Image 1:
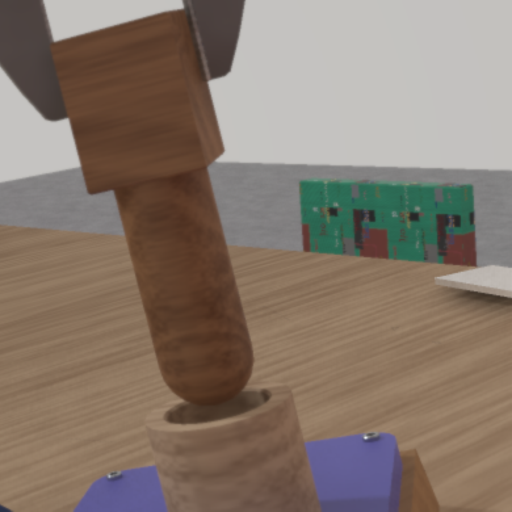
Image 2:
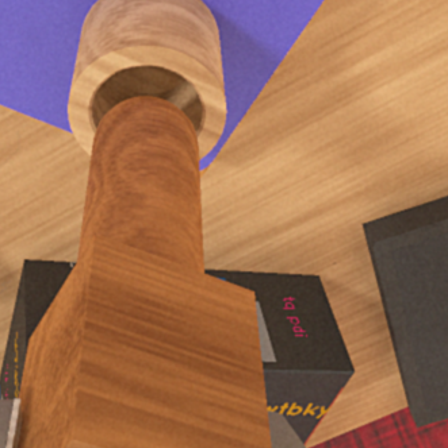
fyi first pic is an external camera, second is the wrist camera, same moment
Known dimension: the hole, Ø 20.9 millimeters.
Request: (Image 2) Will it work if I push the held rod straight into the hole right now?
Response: Yes. It's lined up and straight, so push it straight in.
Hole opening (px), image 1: [217, 405]
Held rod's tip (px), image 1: [216, 402]
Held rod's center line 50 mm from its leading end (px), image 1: [155, 161]
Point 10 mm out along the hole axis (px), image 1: [204, 357]
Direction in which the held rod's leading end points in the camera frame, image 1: [0.26, 0.96, 0.07]
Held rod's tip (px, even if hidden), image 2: [146, 119]
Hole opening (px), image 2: [146, 114]
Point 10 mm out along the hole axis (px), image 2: [145, 146]
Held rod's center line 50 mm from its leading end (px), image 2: [137, 328]
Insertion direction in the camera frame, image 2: [0.02, -0.60, 0.80]
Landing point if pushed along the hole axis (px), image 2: [146, 117]
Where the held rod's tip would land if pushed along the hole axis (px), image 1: [217, 406]
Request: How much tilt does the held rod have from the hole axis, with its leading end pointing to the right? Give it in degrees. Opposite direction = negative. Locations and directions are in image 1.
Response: 0
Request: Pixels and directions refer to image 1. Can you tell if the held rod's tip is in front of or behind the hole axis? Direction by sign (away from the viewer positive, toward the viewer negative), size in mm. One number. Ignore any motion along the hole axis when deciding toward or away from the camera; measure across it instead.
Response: -1
